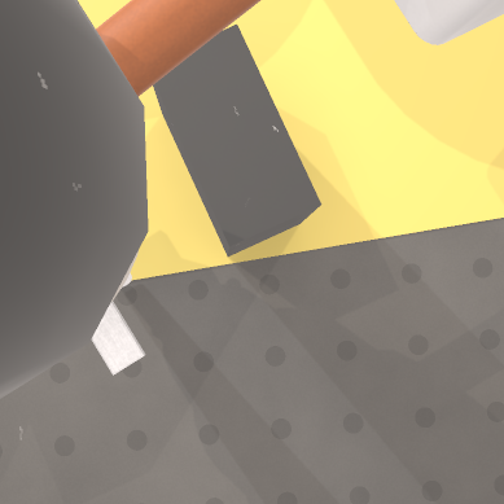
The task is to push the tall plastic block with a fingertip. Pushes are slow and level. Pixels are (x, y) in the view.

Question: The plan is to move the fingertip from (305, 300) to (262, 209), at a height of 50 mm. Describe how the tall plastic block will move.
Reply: It slides along with almost no turn.

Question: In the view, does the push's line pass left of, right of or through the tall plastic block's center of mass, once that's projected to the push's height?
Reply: Through it

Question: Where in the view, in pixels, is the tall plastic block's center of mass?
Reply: (231, 153)
